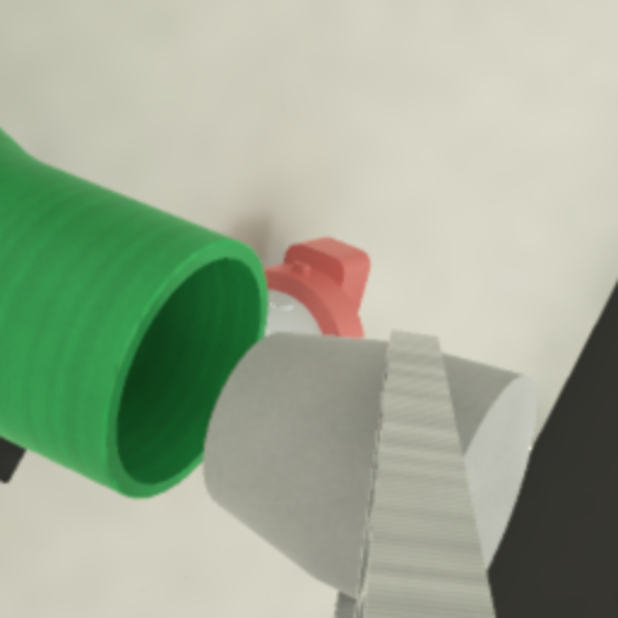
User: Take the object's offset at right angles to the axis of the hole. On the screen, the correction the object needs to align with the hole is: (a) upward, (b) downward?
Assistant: (a) upward
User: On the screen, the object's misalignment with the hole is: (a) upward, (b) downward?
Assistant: (b) downward
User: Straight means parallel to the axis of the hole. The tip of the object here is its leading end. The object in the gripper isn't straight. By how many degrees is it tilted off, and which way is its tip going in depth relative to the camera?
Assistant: 3.8°, tip away from the camera
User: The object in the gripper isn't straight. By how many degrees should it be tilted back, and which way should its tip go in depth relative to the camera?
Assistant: 3.8°, tip toward the camera
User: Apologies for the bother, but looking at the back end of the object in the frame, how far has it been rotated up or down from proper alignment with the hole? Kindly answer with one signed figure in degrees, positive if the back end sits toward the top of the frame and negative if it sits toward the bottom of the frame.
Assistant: +2.8°
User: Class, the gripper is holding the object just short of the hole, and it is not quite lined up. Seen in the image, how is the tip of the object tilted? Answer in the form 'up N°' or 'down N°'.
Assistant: down 2.8°
